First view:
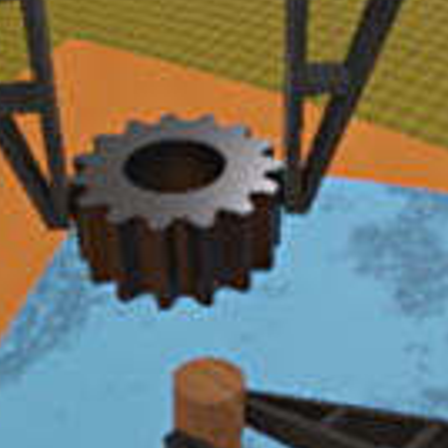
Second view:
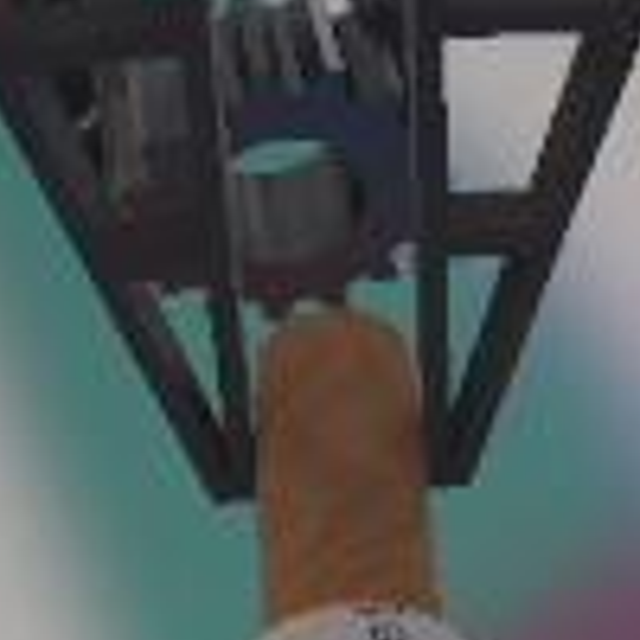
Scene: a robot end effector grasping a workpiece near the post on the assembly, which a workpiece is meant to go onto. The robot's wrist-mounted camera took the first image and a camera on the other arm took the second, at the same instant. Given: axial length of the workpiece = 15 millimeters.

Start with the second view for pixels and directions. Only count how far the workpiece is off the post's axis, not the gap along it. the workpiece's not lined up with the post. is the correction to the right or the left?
to the right
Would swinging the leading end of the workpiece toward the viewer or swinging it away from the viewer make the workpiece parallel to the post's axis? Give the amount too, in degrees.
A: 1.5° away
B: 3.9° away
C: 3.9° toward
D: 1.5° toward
C
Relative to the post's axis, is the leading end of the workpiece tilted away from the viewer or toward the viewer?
Away
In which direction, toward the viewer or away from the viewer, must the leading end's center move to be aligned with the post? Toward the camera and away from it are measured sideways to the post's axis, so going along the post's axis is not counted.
Toward
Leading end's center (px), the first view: [179, 243]
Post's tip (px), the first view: [208, 379]
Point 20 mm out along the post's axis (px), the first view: [208, 283]
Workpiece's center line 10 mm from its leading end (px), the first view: [176, 191]
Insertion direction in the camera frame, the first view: [-0.01, 0.76, 0.65]
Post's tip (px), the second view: [333, 367]
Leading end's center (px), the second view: [286, 203]
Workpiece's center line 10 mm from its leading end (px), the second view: [272, 141]
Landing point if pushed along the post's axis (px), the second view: [294, 397]
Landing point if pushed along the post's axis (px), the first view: [182, 380]
